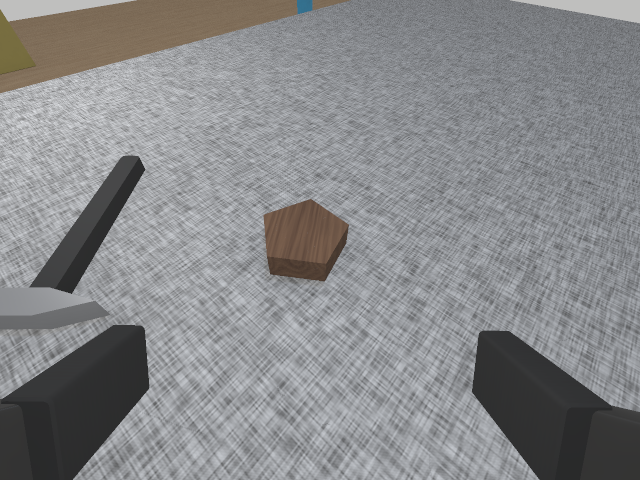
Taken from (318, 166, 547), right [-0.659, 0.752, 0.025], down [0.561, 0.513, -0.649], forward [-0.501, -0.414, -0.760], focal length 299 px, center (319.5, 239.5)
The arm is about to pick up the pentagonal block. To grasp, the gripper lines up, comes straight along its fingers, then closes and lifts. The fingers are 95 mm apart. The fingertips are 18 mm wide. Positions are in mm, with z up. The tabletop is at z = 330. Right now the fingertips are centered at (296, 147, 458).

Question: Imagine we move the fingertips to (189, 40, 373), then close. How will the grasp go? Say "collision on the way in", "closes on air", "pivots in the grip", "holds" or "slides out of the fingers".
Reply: closes on air

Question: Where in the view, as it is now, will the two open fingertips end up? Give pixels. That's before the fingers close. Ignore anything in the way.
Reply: (245, 209) and (359, 211)

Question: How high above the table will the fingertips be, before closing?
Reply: 43 mm
